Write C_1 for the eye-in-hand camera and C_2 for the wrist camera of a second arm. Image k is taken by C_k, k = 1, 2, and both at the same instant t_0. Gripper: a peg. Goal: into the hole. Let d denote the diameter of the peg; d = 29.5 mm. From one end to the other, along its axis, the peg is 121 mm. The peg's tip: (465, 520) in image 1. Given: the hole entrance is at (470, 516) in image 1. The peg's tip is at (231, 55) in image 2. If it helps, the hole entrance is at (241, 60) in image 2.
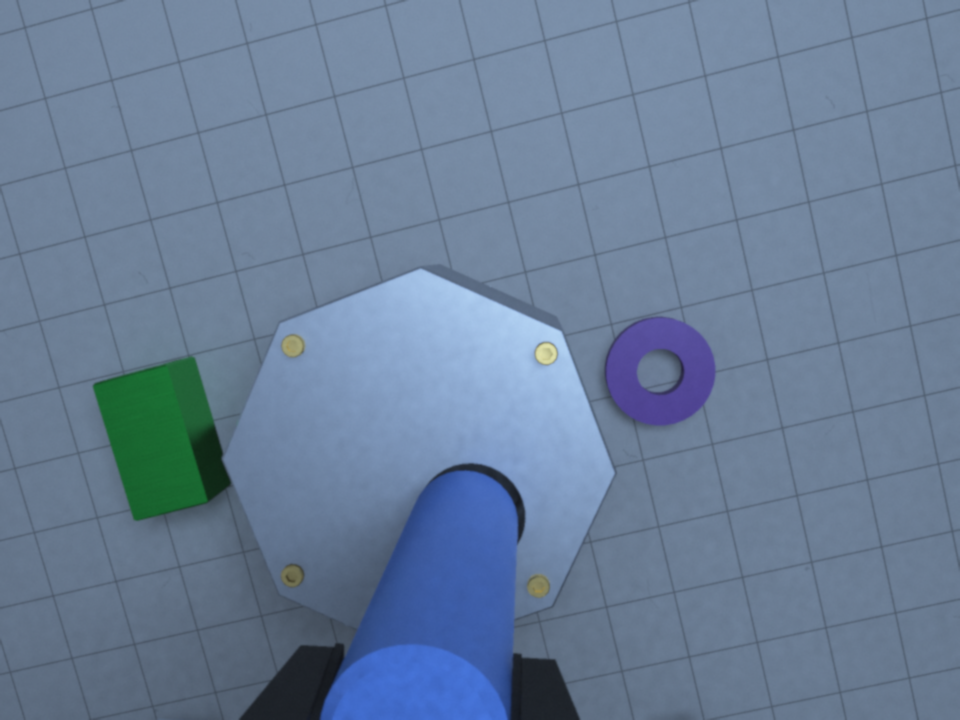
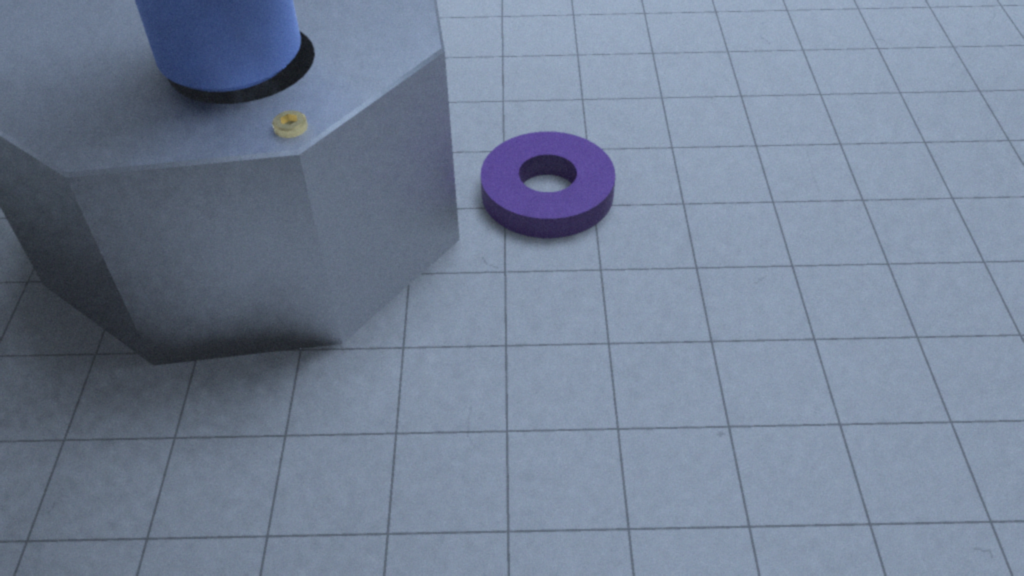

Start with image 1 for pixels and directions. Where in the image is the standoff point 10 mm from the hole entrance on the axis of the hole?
(468, 526)

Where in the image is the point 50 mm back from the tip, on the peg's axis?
(450, 582)

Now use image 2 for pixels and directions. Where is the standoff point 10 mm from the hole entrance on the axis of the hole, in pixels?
(230, 17)

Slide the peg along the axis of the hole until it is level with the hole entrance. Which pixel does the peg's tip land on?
(232, 61)

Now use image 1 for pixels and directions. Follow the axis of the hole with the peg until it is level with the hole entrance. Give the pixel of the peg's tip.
(465, 519)

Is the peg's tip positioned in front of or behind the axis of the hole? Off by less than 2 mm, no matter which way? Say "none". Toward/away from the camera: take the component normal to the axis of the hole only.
none

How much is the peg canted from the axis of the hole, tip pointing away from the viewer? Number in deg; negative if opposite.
0

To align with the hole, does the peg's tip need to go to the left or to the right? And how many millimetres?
Right, 1 mm

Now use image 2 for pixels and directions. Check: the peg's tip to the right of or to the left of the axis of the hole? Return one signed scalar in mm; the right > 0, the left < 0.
-2

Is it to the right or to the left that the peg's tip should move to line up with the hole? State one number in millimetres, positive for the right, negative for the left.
2
